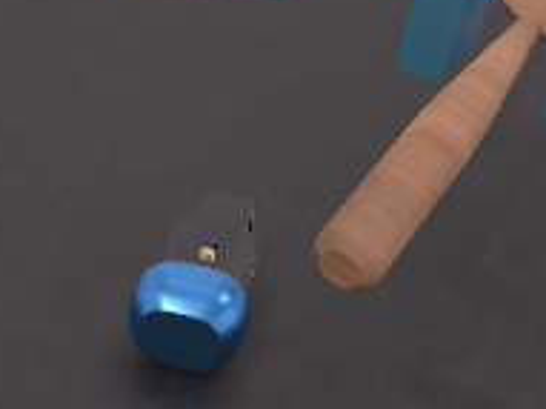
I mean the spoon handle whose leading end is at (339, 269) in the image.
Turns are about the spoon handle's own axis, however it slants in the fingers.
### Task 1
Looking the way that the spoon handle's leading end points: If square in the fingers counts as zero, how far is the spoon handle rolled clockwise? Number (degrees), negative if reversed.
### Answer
-18
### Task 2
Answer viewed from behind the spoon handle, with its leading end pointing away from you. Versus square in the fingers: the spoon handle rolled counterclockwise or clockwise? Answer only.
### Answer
counterclockwise
